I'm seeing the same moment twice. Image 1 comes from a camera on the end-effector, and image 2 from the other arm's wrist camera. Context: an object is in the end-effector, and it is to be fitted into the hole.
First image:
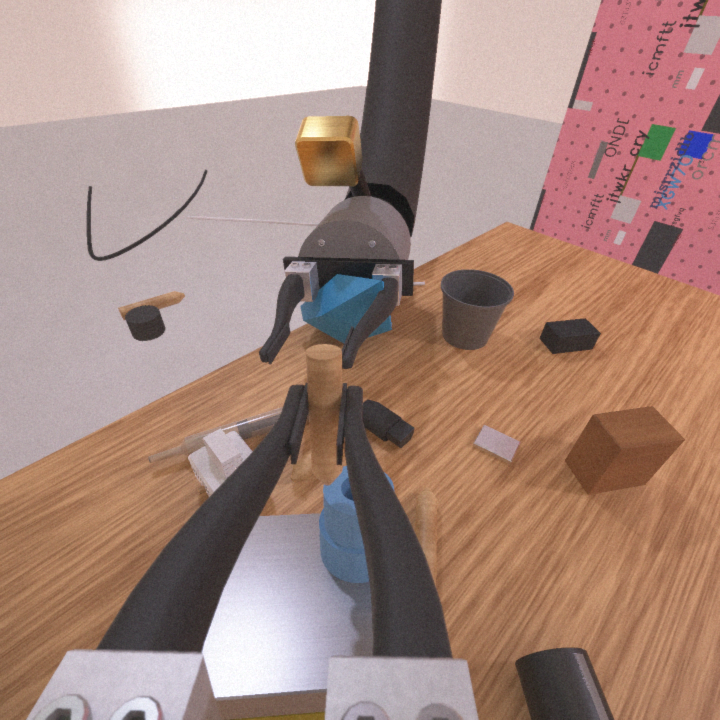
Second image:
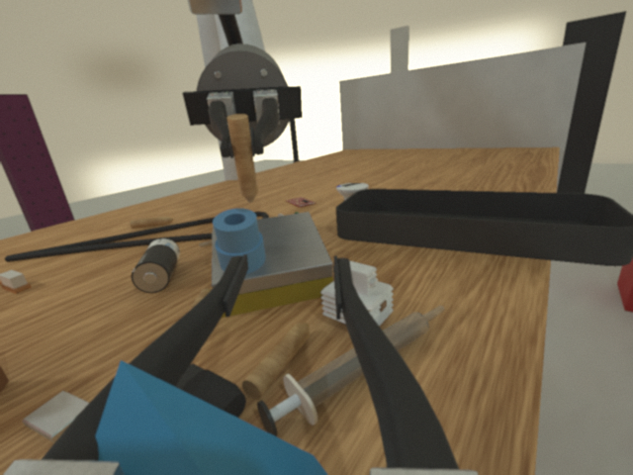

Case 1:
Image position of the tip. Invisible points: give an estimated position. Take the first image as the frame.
[327, 482]
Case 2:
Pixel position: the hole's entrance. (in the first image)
[358, 487]
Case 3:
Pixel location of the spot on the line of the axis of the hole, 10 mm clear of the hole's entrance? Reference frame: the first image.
[359, 466]
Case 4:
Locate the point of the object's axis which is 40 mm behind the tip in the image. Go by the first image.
[324, 379]
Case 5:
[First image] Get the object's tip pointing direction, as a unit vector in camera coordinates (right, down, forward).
[-0.01, 0.90, 0.44]
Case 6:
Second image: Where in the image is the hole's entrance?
[234, 219]
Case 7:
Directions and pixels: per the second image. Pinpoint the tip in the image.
[250, 201]
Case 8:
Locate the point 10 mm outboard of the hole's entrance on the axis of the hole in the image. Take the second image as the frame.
[231, 204]
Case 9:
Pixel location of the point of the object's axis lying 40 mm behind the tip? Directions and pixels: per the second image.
[240, 134]
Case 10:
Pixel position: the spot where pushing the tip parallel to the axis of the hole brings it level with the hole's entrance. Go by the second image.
[252, 212]
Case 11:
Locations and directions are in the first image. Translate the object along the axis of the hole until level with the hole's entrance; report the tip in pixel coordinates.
[328, 499]
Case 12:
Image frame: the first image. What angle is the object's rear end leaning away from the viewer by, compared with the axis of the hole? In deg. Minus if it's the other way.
0
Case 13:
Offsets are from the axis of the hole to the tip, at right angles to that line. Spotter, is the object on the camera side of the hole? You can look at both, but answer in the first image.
Yes
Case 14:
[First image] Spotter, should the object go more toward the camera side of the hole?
No
